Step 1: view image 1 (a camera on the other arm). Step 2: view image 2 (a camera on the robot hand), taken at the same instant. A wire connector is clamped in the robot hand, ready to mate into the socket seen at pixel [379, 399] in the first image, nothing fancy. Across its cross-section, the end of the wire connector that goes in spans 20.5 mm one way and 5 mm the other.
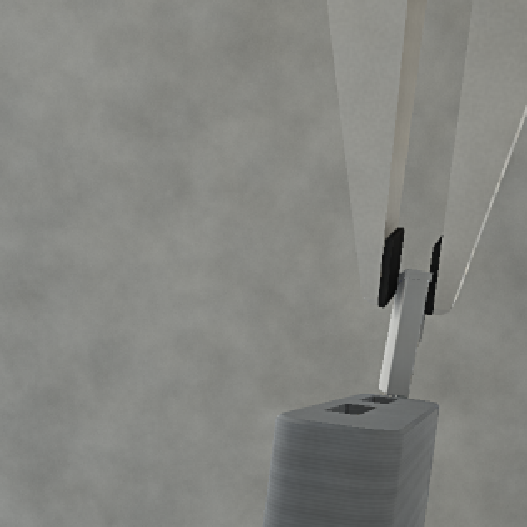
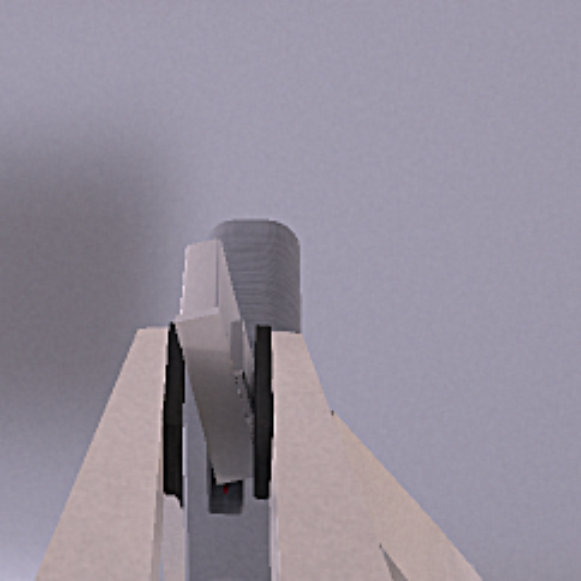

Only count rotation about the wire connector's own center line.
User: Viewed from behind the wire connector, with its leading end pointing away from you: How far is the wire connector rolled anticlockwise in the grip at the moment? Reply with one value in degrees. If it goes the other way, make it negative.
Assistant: 15
